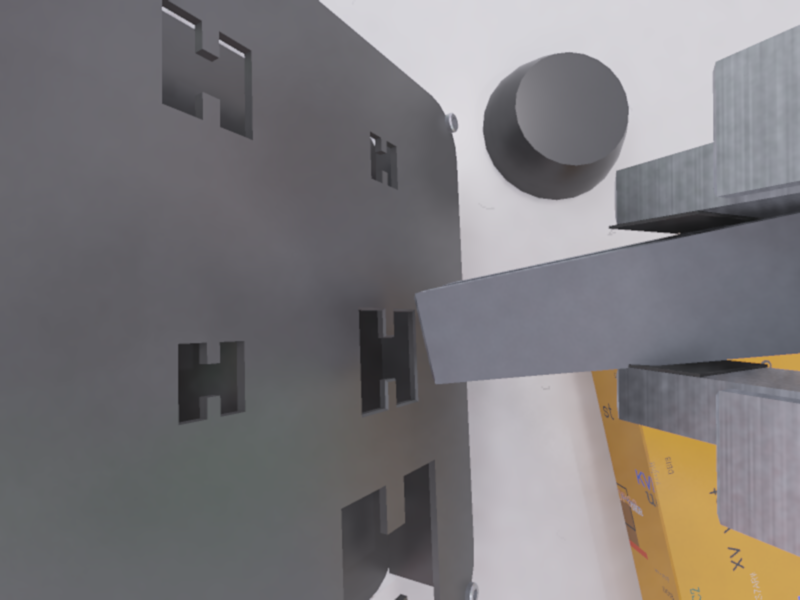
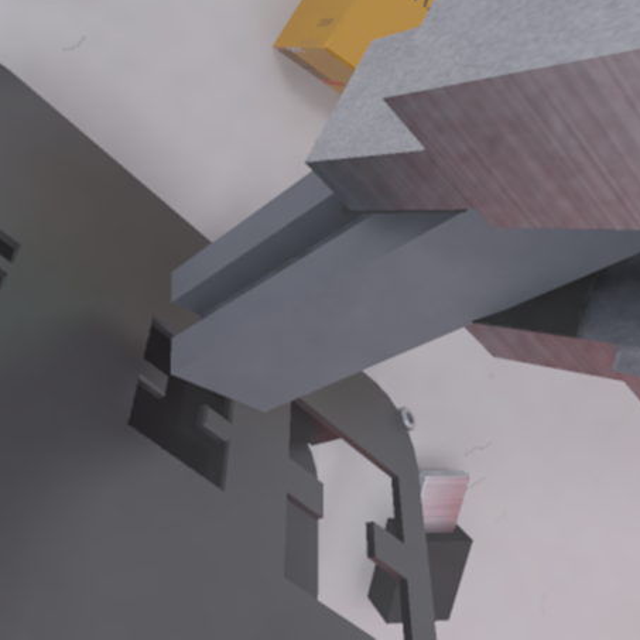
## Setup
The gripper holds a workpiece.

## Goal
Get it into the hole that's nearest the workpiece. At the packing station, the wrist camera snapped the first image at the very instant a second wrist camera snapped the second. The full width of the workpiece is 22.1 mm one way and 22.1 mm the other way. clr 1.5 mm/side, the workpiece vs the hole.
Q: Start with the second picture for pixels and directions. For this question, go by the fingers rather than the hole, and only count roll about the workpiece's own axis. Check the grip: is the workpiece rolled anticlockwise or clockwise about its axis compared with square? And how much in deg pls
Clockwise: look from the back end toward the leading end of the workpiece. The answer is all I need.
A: 8 degrees anticlockwise
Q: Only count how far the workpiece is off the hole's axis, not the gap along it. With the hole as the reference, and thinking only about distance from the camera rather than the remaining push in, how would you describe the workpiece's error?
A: Closer to the camera than the target
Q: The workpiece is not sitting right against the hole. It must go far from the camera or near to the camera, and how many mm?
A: Far from the camera, by 1.4 mm.
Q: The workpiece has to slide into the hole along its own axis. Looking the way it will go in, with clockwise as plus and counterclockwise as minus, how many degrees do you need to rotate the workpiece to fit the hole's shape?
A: +11°
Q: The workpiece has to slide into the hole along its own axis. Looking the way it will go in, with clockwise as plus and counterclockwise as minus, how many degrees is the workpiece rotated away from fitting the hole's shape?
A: -11°
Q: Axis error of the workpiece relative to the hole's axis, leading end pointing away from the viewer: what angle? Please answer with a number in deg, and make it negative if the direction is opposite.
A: 4
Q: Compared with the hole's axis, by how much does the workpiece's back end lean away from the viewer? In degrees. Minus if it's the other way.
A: -4
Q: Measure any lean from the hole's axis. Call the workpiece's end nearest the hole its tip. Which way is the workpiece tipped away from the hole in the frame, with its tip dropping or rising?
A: dropping
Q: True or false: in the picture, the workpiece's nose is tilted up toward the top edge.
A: False
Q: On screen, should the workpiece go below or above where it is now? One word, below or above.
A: below
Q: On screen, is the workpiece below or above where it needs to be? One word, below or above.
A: above
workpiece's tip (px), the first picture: (441, 330)
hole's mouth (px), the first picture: (391, 358)
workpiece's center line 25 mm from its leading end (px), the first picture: (537, 315)
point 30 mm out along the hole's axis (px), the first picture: (499, 358)
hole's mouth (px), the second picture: (187, 399)
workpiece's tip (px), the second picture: (212, 342)
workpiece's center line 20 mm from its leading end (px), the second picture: (289, 298)
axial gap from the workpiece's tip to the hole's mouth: 12.7 mm
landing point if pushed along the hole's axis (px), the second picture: (167, 362)
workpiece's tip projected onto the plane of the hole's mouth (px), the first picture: (400, 331)
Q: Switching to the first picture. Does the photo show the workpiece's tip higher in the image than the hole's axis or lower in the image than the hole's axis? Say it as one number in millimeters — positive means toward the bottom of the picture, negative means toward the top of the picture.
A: -7.1
